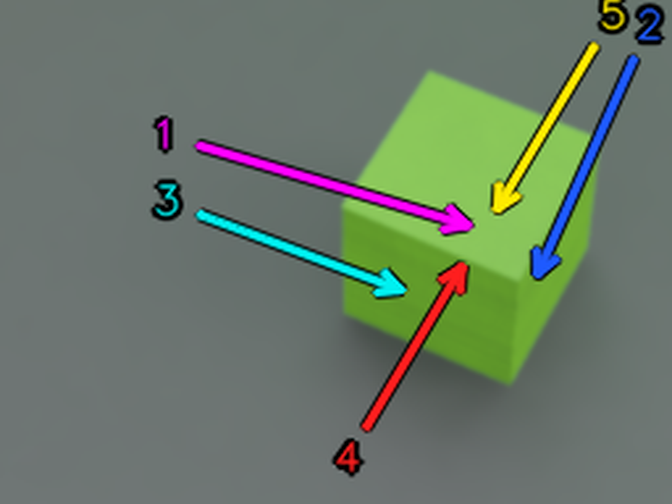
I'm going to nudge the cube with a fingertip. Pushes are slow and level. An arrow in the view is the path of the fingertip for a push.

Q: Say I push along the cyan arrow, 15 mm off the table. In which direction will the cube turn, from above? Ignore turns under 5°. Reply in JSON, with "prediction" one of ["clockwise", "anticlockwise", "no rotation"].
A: {"prediction": "anticlockwise"}

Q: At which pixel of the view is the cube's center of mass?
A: (469, 228)

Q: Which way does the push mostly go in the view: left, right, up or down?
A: right

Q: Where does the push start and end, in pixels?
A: From (200, 215) to (400, 289)
